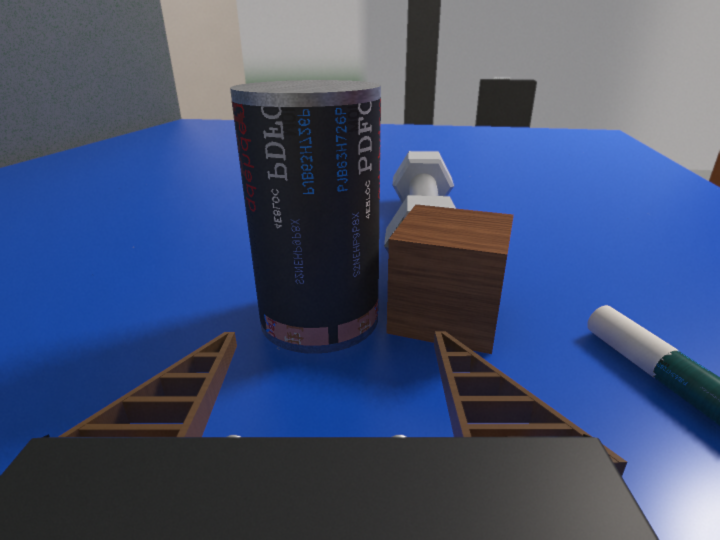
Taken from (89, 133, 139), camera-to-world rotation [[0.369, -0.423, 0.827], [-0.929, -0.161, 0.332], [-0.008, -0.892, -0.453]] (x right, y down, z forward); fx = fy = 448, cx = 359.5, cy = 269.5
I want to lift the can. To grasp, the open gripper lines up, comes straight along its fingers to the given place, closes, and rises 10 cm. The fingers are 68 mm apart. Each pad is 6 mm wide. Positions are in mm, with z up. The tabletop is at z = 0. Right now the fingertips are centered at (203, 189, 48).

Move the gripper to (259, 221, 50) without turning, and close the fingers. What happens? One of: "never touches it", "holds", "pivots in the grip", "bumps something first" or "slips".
slips

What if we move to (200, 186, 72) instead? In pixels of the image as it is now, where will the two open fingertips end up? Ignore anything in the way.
(225, 284) and (443, 283)

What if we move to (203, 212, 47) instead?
(181, 328) and (369, 328)

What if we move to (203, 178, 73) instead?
(254, 279) and (474, 279)

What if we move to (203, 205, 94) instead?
(170, 205) and (390, 204)

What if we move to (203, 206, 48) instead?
(195, 328) and (386, 327)

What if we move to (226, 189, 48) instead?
(271, 306) and (448, 305)
